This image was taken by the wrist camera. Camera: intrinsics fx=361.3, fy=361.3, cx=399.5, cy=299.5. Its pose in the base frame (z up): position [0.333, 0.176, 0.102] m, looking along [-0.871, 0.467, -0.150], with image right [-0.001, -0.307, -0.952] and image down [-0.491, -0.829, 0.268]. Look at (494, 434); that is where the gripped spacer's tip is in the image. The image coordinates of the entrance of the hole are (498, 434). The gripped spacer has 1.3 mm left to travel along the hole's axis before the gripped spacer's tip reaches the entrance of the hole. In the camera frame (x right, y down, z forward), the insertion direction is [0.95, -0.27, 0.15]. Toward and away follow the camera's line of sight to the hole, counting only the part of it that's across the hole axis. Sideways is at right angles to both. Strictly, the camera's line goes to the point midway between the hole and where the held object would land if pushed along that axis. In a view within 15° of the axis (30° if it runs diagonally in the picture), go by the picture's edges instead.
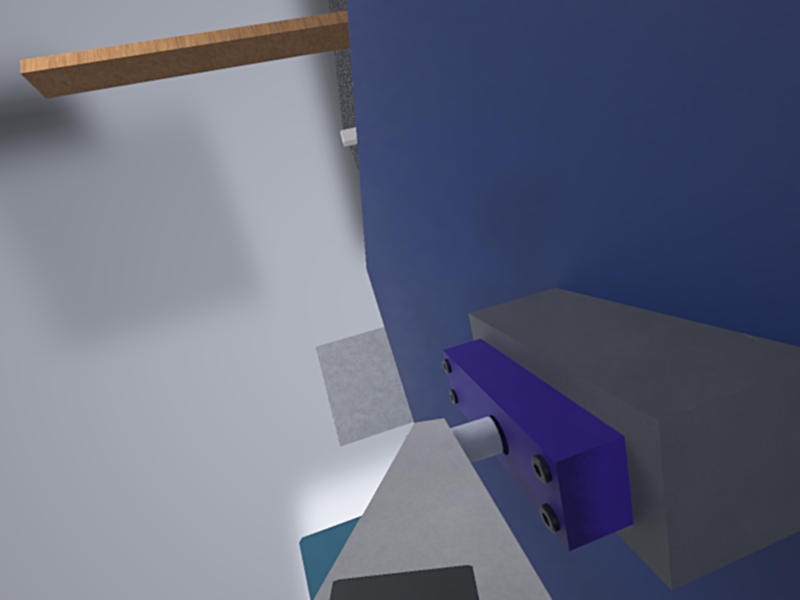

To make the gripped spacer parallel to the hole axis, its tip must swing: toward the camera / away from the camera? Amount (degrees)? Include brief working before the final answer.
If it were straight, the gripped spacer would be seen about 74° from end-on
It's seen about 76° from end-on
Its tail end leans 76 - 74 = 2° away from the camera, so its tip points toward the camera
Answer: Away, 2 deg
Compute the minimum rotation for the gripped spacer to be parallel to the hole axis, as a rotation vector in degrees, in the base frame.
[2, 1, 0]
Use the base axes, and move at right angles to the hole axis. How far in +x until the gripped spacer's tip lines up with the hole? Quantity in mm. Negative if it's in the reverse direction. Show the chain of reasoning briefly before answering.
Move down in the image ≈ 0.5 mm, along [-0.07, -1.00, 0.00]
Move away from the camera ≈ -0.6 mm, along [-1.00, 0.07, 0.00]
x: 0.5 × -0.07 + -0.6 × -1.0 = 0.6 mm
Answer: 0.6
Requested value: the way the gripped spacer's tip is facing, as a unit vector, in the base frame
[0.02, -0.03, -1.00]
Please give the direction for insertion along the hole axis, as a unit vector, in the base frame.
[0.00, 0.00, -1.00]
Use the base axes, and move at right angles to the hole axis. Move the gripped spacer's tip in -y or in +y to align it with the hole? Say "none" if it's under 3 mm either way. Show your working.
Move down in the image ≈ 0.5 mm, along [-0.07, -1.00, 0.00]
Move away from the camera ≈ -0.6 mm, along [-1.00, 0.07, 0.00]
y: 0.5 × -1.0 + -0.6 × 0.07 = -0.5 mm
Answer: none
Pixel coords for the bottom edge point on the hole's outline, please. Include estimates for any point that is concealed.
(507, 455)
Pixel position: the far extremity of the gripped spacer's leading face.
(490, 436)
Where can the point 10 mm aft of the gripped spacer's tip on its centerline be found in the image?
(465, 443)
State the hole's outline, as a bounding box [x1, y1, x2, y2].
[489, 414, 509, 455]
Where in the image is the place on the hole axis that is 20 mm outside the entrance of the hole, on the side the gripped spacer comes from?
(441, 455)
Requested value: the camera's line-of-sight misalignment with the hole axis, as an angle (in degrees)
74 deg
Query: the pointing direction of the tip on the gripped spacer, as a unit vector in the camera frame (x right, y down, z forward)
[0.96, -0.26, 0.12]
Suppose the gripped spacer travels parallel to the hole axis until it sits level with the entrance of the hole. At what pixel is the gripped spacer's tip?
(497, 433)
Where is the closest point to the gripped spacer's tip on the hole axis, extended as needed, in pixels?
(495, 435)
